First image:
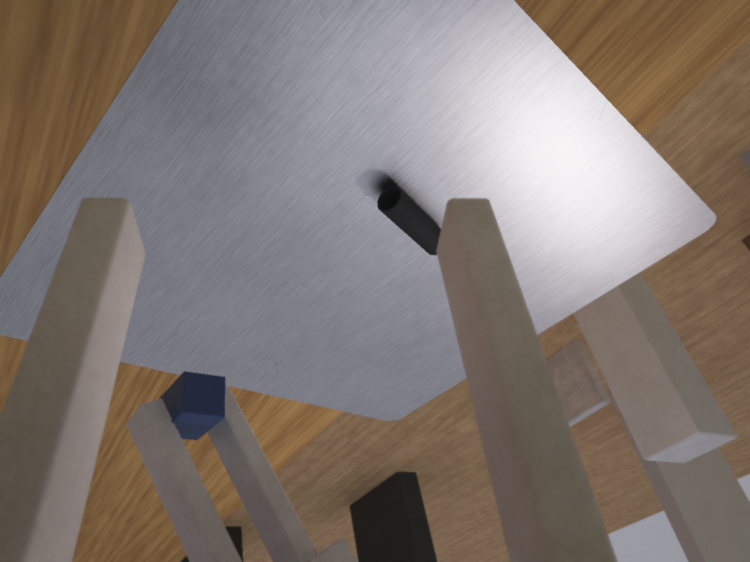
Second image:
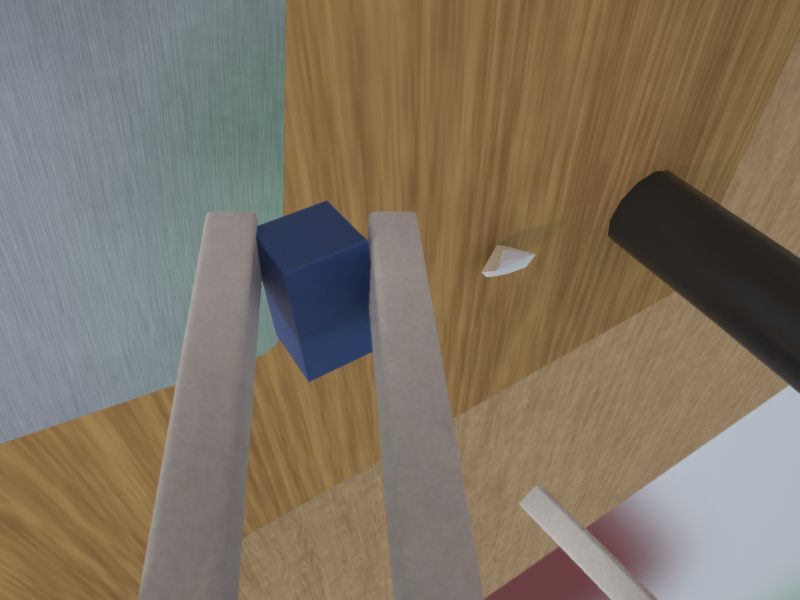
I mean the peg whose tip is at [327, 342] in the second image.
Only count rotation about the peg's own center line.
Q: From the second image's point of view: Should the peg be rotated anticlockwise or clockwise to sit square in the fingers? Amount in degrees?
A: 26 deg clockwise
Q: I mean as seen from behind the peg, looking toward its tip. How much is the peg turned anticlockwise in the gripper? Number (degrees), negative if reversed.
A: 26
